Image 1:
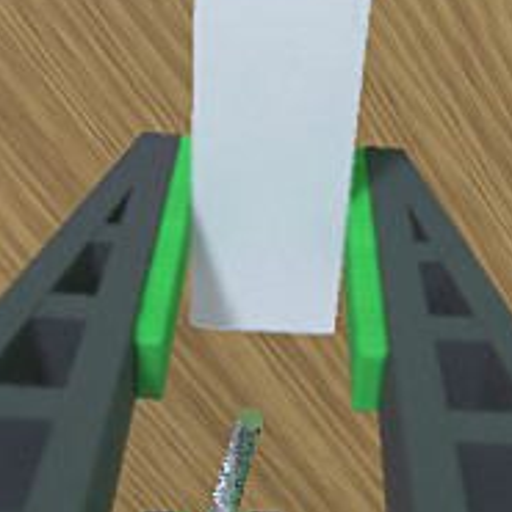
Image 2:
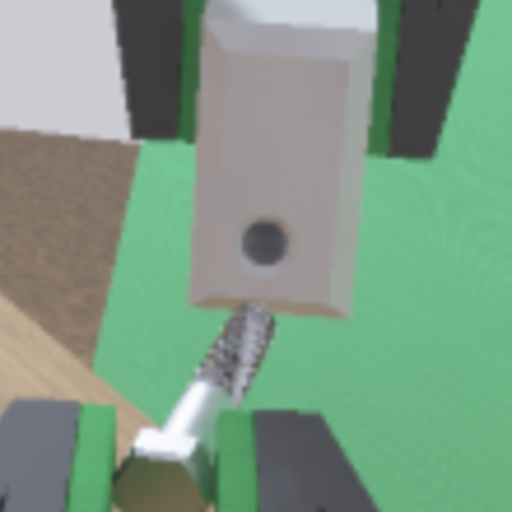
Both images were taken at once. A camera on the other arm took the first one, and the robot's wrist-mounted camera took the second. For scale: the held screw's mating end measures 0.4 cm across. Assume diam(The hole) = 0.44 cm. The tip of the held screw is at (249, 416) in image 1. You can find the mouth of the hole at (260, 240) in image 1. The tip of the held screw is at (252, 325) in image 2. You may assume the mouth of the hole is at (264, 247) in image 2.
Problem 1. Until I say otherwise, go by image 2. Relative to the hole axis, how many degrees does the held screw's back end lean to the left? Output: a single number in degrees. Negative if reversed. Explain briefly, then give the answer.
Leading end at (252, 325)
30 mm back along its center line: (161, 490)
If it were straight, that would be at (232, 499)
The difference has a component of 72.1 px to the left
At about 15.57 px/mm, that's 72.1 / 15.57 = 4.6 mm
Its back end leans asin(4.6 / 30) = 9° that way, so its leading end points to the right
So: 9
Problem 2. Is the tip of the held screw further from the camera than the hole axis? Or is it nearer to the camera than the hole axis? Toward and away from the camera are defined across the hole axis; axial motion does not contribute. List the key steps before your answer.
Image 2: leading end at (252, 325), hole at (264, 247)
Image 1: leading end at (249, 416), hole at (260, 240)
Let g be the gap along the axis, d the offset away from image 2's camera, and s the offset to the right in image 2
s ≈ -0.2 mm
In image 2 it looks 6.2 mm out along the axis: 0.33 g + 0.94 d = 6.2
In image 1 it looks 24.2 mm out along the axis: 0.82 g - 0.57 d - 0.02 s = 24.2
Solving: g = 27.4 mm, d = -3.0 mm
So: nearer
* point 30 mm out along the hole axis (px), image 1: (250, 414)
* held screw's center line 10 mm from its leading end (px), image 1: (235, 466)
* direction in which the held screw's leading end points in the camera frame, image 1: [0.22, -0.81, -0.54]
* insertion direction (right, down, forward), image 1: [0.07, -0.83, -0.55]
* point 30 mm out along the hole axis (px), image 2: (249, 375)
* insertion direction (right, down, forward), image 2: [0.06, -0.47, 0.88]
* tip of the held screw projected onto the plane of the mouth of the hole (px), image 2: (265, 214)
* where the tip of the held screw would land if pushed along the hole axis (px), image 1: (258, 254)
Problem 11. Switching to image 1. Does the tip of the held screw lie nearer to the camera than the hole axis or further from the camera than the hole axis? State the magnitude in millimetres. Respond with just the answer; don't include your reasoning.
3.1 mm nearer
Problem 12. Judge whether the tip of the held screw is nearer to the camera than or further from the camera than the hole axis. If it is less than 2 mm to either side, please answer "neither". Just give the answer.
nearer
